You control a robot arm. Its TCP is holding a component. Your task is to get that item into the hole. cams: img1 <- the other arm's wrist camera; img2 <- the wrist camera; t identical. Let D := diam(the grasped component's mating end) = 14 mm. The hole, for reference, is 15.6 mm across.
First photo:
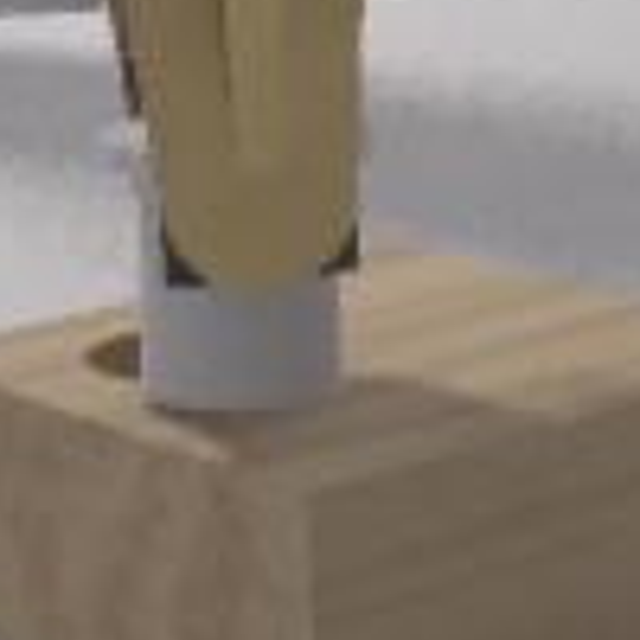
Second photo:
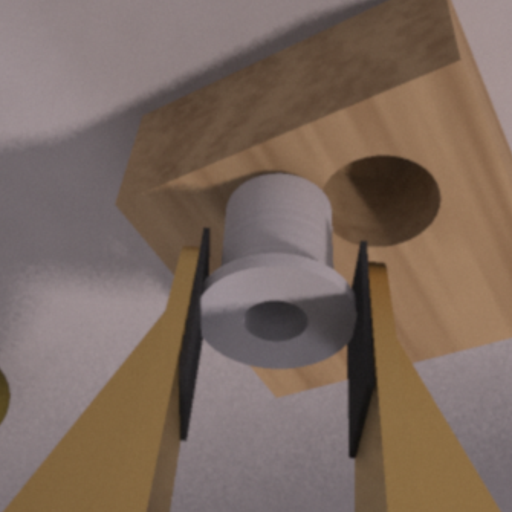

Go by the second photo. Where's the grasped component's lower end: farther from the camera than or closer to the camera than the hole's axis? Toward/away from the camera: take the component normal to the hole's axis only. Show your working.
The second photo: leading end at (278, 214), hole at (379, 203)
The first photo: leading end at (240, 386), hole at (187, 352)
Let g be the gap along the axis, d the offset away from the second photo's camera, and s the offset to the right in the second photo
s ≈ -13.2 mm
In the second photo it looks 0.3 mm out along the axis: 0.64 g + 0.76 d + 0.08 s = 0.3
In the first photo it looks -2.6 mm out along the axis: 0.96 g + 0.05 d + 0.26 s = -2.6
Solving: g = 0.8 mm, d = 1.1 mm
So: Farther
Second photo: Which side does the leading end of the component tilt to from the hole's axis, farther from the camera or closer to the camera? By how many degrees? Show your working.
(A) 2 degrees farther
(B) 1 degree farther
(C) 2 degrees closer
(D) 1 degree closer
Leading end at (278, 214)
10 mm back along its center line: (277, 268)
If it were straight, that would be at (274, 266)
The difference has a component of 2.5 px farther from the camera
At about 5.75 px/mm, that's 2.5 / 5.75 = 0.4 mm
Its back end leans asin(0.4 / 10) = 2° that way, so its leading end points closer to the camera
So: C
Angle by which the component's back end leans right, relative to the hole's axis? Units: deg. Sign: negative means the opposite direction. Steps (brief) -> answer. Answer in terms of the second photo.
Leading end at (278, 214)
10 mm back along its center line: (277, 268)
If it were straight, that would be at (274, 266)
The difference has a component of 2.4 px right
At about 8.02 px/mm, that's 2.4 / 8.02 = 0.3 mm
Its back end leans asin(0.3 / 10) = 2° that way, so its leading end points left
So: +2
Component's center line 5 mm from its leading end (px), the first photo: (239, 318)
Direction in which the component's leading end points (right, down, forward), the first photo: [0.06, 0.98, 0.18]
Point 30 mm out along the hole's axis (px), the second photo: (391, 388)
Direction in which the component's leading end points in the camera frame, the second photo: [0.08, -0.73, 0.68]
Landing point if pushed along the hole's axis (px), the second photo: (278, 210)
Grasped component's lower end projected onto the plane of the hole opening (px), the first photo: (241, 397)
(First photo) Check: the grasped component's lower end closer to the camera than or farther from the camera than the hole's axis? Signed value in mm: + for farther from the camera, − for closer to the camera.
-12.7
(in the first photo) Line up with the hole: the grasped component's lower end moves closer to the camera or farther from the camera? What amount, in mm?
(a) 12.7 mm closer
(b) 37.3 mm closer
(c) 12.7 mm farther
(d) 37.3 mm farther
c
